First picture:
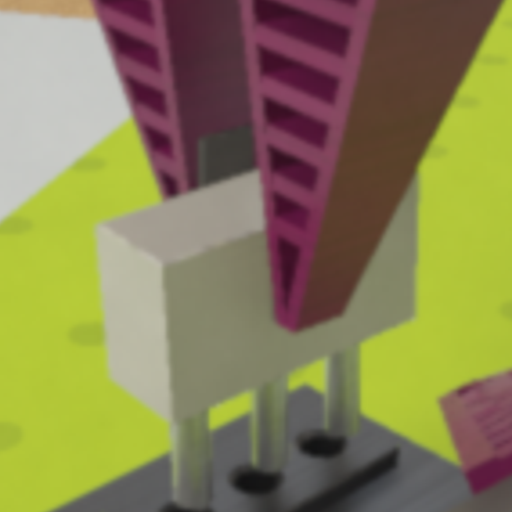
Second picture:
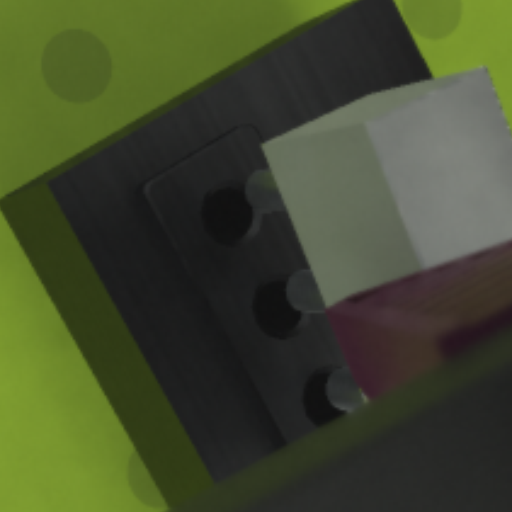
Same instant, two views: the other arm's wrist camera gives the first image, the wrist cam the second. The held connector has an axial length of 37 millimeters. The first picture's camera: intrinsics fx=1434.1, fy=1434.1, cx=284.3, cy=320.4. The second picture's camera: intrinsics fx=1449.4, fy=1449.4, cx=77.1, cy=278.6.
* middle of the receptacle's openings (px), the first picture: (256, 478)
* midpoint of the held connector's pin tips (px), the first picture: (271, 461)
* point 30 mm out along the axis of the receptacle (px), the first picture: (257, 271)
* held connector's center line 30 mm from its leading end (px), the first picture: (264, 251)
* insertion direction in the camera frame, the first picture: [-0.01, 0.88, 0.48]
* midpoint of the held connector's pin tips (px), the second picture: (305, 290)
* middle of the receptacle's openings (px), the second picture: (282, 306)
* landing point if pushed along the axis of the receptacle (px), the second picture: (291, 291)
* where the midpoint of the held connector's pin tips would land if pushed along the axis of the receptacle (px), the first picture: (270, 482)

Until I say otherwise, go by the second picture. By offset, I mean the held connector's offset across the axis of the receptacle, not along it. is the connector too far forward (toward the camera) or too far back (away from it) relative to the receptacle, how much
too far back, 1.3 mm

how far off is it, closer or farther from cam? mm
farther, 1.3 mm

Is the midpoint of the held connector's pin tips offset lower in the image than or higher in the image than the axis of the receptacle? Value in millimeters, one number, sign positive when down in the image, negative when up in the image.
-1.6

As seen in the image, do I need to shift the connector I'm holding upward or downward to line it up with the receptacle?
downward

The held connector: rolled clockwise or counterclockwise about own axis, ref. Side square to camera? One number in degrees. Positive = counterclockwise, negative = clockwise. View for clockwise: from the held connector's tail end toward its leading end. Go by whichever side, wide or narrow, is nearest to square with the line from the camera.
25

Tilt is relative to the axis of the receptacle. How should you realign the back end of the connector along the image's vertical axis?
Tilt it up

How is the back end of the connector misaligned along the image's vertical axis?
Tilted down

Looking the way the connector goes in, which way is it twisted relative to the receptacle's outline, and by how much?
Clockwise, 6°

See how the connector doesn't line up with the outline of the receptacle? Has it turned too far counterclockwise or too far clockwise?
clockwise

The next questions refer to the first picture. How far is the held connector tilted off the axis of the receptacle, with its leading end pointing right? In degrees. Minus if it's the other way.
2
